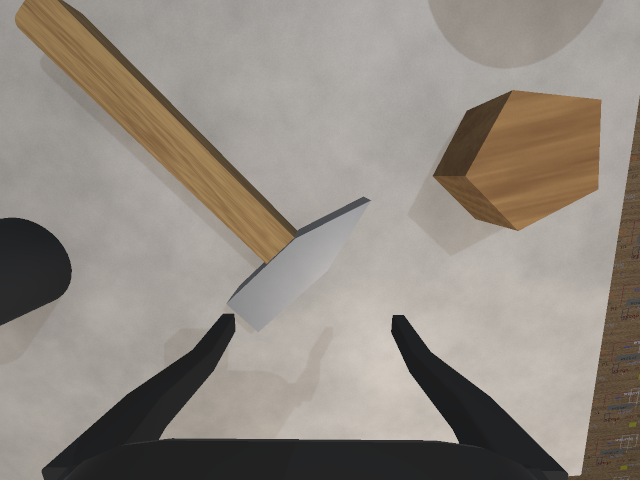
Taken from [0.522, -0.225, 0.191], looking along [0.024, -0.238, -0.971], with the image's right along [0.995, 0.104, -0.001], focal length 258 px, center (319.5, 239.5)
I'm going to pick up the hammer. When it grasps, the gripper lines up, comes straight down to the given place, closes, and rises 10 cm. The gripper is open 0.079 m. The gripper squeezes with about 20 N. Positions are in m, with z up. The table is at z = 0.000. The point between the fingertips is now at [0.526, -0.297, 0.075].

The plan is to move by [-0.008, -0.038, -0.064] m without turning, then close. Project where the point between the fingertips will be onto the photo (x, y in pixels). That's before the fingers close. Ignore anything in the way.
[300, 320]

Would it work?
No.

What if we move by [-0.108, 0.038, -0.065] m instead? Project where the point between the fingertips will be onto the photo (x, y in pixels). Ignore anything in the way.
[168, 209]

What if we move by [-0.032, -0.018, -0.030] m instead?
[261, 317]

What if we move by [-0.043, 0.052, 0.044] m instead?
[179, 234]

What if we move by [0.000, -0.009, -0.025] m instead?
[313, 313]
